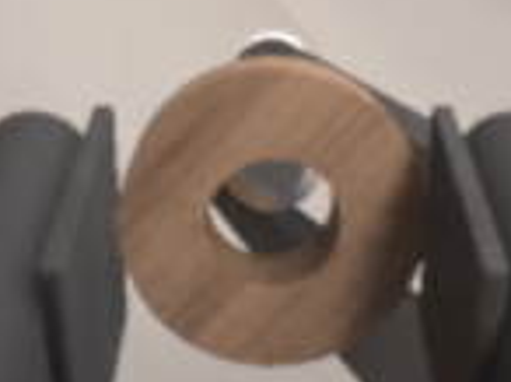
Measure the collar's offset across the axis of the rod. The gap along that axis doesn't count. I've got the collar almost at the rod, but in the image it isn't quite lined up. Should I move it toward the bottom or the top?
top
